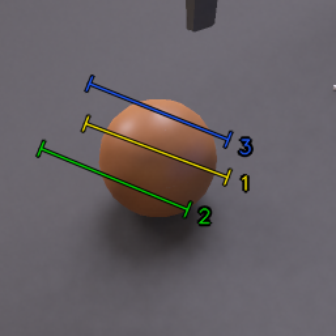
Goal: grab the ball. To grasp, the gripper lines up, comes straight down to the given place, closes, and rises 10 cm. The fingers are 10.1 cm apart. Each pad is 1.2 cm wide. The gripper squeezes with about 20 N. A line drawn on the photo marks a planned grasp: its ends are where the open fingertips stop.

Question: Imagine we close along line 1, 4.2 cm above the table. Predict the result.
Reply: It's held firmly, and lifts cleanly.
